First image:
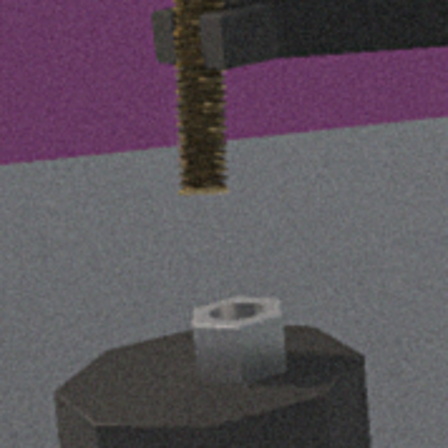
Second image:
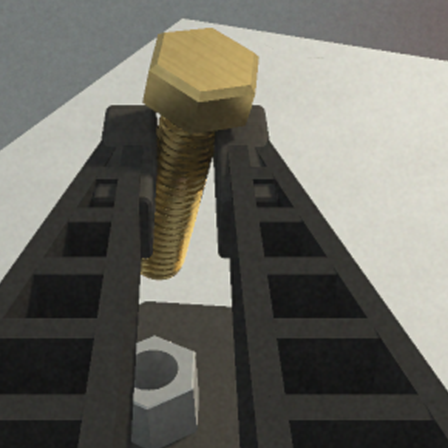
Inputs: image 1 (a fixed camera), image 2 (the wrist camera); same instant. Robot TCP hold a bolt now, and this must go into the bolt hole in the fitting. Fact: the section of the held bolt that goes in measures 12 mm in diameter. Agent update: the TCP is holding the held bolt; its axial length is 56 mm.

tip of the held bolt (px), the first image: [203, 193]
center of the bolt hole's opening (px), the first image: [237, 311]
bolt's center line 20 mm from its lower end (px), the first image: [201, 106]
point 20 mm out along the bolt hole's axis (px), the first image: [230, 227]
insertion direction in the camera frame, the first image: [0.05, 0.98, 0.17]
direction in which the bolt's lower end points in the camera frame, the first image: [0.06, 0.98, -0.16]
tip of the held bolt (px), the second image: [156, 259]
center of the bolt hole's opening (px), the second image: [150, 369]
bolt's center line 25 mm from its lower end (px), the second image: [176, 180]
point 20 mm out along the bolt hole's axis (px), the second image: [142, 302]
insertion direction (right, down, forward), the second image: [0.07, 0.87, 0.49]
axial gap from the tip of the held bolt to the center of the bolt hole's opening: 28.3 mm
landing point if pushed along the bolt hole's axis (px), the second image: [166, 356]
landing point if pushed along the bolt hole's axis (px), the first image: [214, 312]
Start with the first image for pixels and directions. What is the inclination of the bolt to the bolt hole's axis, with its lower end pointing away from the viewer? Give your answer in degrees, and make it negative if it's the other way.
-19
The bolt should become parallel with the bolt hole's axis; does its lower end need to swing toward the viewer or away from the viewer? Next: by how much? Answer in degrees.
19° away
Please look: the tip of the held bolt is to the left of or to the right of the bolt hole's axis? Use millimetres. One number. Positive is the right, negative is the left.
-5.2
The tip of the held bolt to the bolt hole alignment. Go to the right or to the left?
right
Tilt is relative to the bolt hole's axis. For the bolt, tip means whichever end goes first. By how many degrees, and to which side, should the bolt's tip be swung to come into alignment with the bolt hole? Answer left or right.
3 degrees, right
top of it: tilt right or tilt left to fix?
left
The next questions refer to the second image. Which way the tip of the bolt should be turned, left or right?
It should be turned to the right.
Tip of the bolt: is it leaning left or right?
Left.
